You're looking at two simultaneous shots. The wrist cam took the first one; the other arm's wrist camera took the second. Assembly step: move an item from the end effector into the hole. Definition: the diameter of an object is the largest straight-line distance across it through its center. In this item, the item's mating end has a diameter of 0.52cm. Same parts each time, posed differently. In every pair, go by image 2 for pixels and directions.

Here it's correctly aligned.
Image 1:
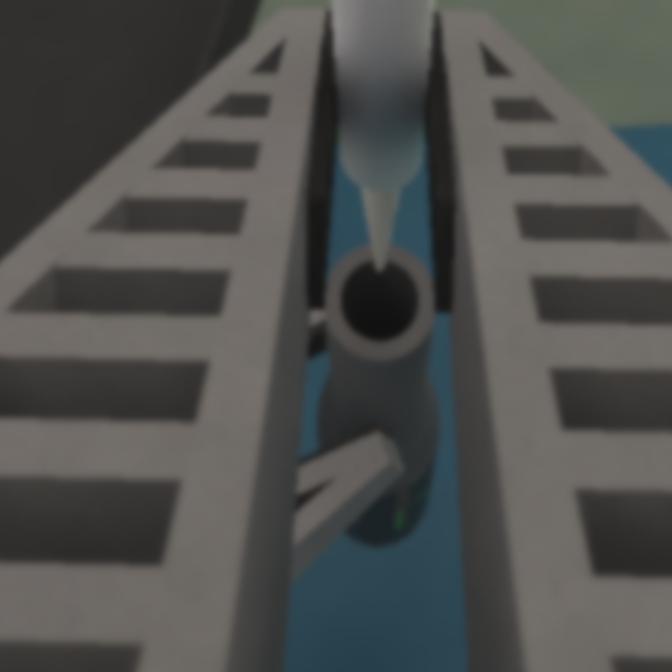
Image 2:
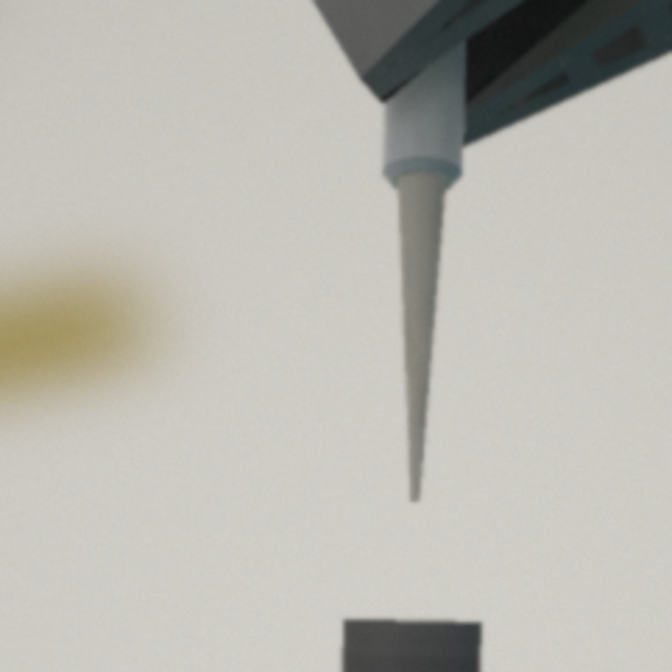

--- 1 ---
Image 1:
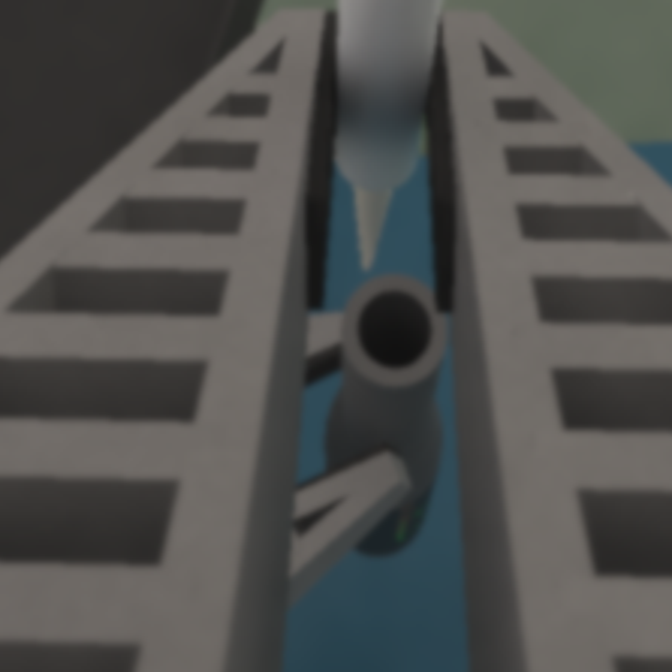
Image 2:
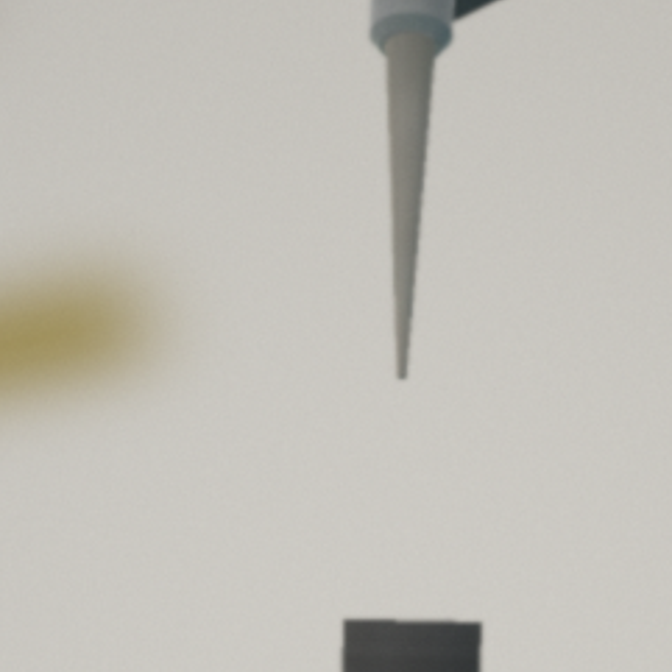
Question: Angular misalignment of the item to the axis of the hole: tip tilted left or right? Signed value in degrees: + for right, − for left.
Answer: -0.4

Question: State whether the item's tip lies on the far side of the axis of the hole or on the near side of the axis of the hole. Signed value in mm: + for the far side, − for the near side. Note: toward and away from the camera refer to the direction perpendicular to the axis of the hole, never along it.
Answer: -3.9

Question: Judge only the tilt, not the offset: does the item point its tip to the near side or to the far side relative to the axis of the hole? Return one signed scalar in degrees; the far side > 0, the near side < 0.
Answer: -1.0
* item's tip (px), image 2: (401, 377)
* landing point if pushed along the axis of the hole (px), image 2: (396, 620)

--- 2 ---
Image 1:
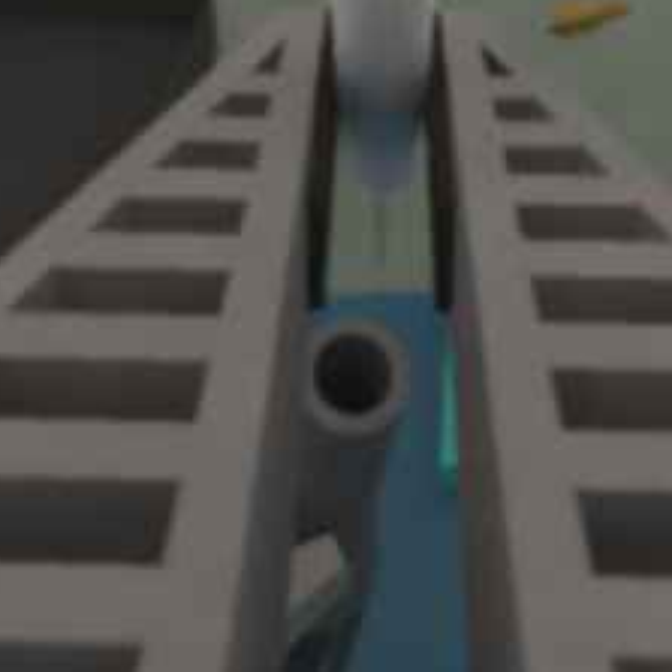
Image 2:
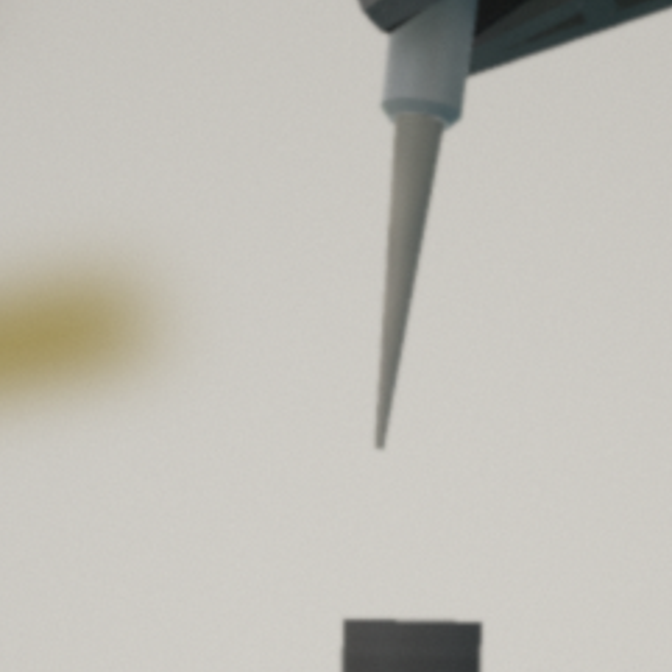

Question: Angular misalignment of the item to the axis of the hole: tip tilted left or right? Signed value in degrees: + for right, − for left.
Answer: -6.3

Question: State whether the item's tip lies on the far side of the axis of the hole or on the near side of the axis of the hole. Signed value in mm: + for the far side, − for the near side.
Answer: 3.4

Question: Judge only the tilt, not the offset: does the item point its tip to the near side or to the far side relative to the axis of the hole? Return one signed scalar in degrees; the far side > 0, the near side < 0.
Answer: 9.2
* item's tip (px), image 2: (378, 449)
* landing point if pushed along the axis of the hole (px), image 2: (375, 620)
